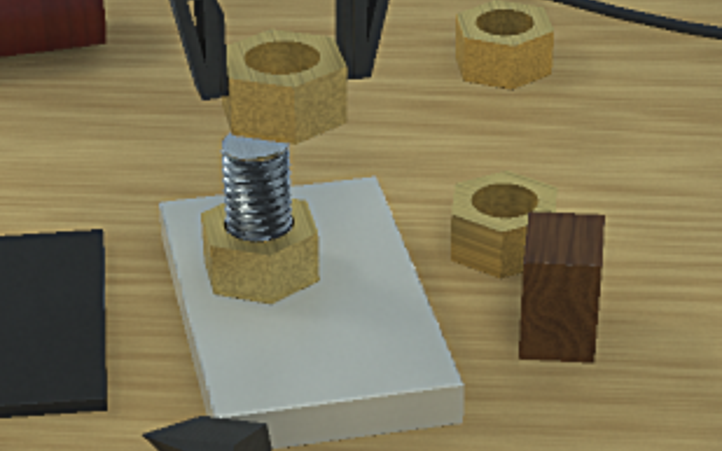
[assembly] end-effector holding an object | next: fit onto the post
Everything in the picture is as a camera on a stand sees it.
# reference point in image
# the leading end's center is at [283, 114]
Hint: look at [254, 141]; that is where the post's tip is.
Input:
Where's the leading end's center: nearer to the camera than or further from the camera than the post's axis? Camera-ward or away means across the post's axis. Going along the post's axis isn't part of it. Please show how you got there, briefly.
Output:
Leading end at [283, 114], post at [254, 141]
Gap along the axis ≈ 10.7 mm
Pushed straight on, it lands at [285, 157]
Its miss has a component of 17.7 px nearer to the camera
Scale that way ≈ 2.19 px/mm
Offset = 17.7 / 2.19 = 8.1 mm
So: Nearer
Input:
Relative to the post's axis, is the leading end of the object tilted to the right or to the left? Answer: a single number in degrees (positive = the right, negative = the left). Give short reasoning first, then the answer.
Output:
Leading end at [283, 114]
10 mm back along its center line: [282, 72]
If it were straight, that would be at [282, 73]
The difference has a component of 0.3 px to the right
At about 4.56 px/mm, that's 0.3 / 4.56 = 0.1 mm
Its back end leans asin(0.1 / 10) = 1° that way, so its leading end points to the left
So: -1
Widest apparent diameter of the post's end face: 63 px
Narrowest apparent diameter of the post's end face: 31 px
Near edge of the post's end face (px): [255, 157]
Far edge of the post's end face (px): [254, 125]
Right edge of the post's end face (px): [286, 140]
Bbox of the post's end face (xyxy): [223, 126, 286, 157]
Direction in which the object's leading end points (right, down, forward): [0.02, 0.76, 0.65]
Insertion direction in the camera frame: [0.02, 0.74, 0.67]
